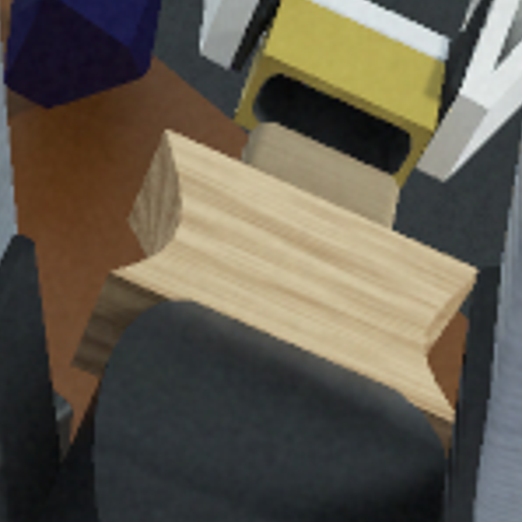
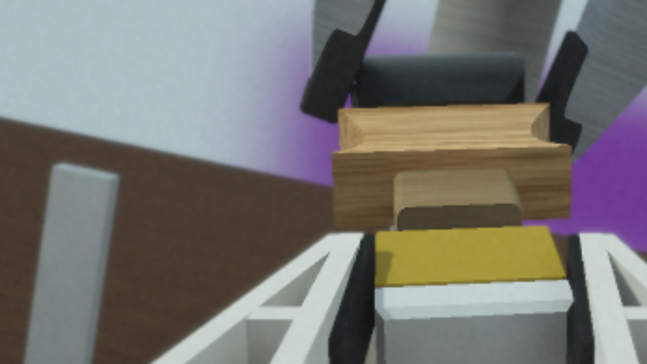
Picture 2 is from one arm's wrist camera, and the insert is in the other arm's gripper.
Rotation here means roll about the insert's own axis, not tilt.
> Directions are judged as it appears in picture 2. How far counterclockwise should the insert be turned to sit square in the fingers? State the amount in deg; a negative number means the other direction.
-23
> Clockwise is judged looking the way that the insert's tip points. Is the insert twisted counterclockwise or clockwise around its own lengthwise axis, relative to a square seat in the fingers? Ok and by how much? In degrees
23° clockwise
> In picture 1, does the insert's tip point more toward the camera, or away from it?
Away
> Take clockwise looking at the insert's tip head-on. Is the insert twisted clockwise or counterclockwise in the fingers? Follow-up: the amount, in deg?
23° counterclockwise
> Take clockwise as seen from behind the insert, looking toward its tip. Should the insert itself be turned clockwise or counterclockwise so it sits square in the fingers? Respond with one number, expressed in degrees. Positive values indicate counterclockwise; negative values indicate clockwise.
23
